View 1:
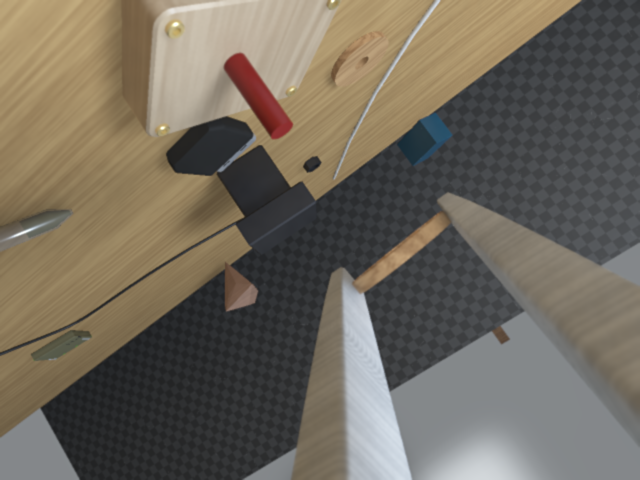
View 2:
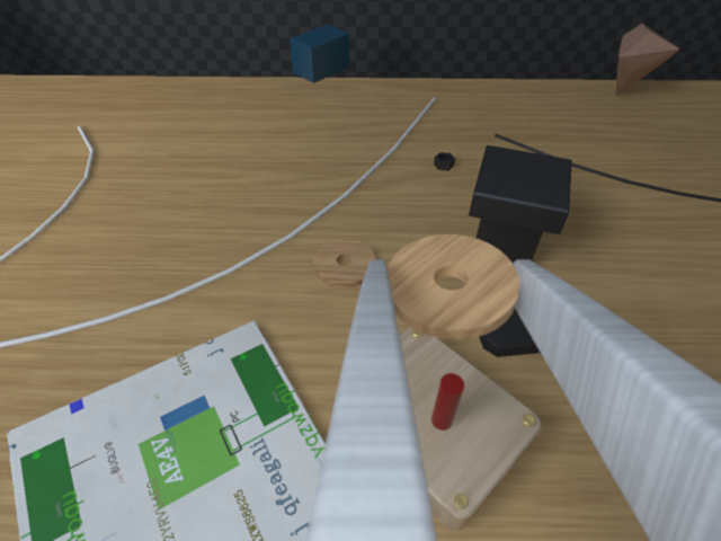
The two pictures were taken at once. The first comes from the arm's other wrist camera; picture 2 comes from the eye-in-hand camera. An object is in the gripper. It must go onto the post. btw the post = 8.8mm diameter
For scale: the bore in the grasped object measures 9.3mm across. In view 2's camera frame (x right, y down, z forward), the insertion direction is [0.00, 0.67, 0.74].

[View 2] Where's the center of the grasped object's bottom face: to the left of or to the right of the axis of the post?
left

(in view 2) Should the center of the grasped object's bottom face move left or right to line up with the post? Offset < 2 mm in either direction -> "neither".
right

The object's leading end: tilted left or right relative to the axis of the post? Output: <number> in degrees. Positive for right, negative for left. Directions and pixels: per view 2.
5

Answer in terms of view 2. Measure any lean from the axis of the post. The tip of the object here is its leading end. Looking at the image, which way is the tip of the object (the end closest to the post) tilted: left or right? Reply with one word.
right
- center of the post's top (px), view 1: [282, 130]
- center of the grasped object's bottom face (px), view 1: [395, 247]
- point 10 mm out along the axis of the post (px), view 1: [298, 154]
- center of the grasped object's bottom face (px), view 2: [450, 288]
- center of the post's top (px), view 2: [452, 383]
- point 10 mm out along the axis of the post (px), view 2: [456, 369]
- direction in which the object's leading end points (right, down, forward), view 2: [0.07, 0.69, 0.72]
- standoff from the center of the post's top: 53.1 mm
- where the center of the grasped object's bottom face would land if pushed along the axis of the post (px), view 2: [429, 383]
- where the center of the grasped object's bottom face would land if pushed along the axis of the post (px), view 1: [301, 114]
